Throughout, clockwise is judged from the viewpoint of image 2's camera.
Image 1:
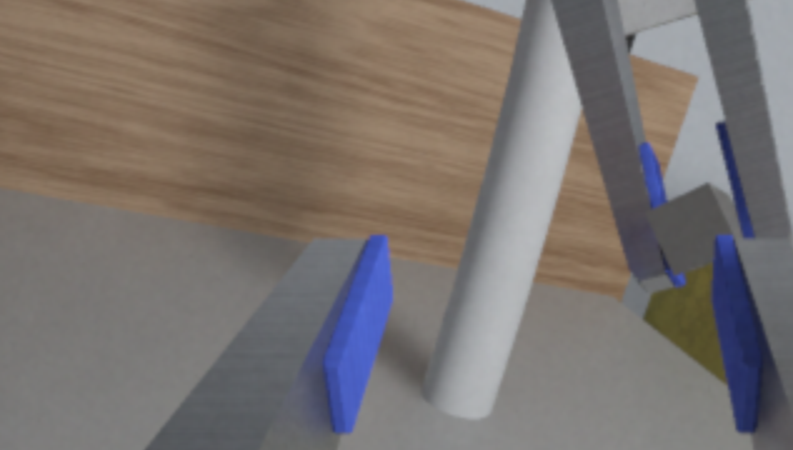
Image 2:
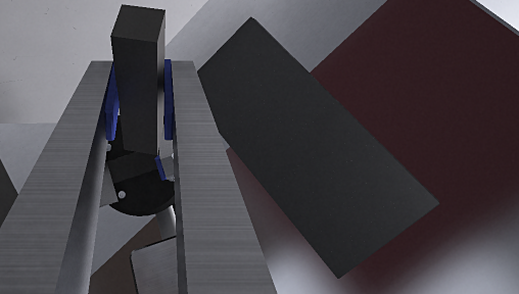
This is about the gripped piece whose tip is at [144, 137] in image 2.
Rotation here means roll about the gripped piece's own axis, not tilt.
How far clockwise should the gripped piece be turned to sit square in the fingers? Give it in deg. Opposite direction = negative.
-10.5
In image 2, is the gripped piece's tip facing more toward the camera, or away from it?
Away
